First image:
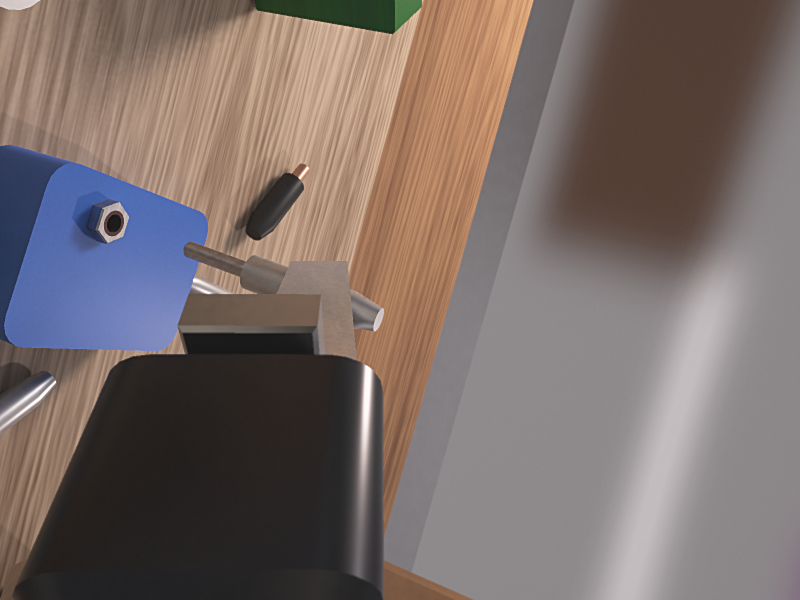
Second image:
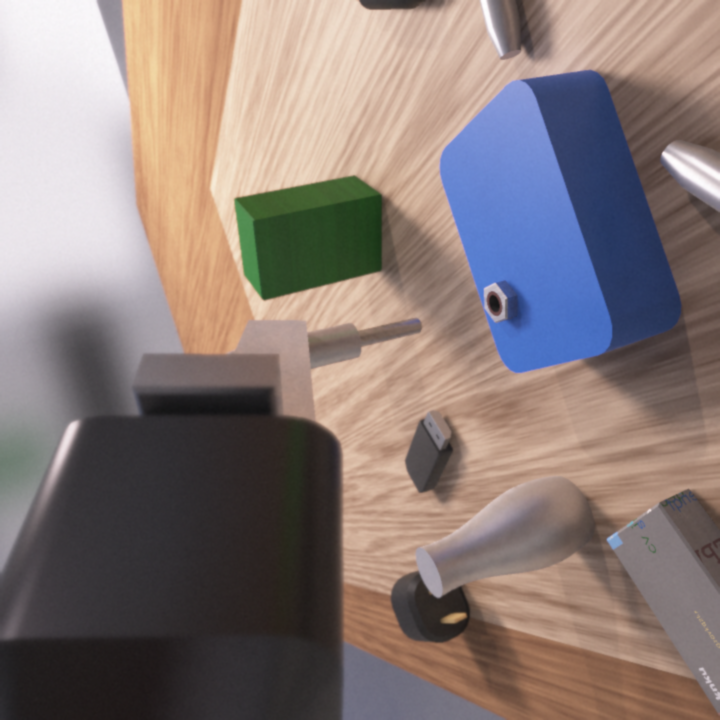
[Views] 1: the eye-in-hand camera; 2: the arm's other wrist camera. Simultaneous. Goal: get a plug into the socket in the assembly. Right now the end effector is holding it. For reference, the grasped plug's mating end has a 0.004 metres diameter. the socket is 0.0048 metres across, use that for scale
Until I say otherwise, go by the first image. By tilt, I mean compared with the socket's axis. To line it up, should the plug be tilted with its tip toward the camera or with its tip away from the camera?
Tilt it 3° with its tip away from the camera.
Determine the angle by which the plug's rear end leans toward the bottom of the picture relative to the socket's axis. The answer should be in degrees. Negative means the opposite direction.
3
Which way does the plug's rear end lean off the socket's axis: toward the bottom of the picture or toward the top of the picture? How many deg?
Down, 3°
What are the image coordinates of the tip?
(187, 248)
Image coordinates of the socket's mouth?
(114, 223)
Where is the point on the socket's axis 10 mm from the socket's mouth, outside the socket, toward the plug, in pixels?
(145, 233)
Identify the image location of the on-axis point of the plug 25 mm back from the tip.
(275, 281)
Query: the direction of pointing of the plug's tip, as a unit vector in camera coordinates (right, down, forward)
[-0.91, -0.33, 0.25]
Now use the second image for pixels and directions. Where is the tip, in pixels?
(419, 324)
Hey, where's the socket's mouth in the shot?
(494, 303)
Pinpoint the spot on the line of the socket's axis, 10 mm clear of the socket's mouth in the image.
(461, 313)
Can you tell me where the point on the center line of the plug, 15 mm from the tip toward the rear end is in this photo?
(364, 337)
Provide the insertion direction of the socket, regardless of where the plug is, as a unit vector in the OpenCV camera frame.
[0.90, -0.27, 0.35]
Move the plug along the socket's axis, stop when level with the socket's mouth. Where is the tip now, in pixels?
(495, 302)
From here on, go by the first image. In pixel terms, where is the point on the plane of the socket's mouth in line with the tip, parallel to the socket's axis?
(113, 225)
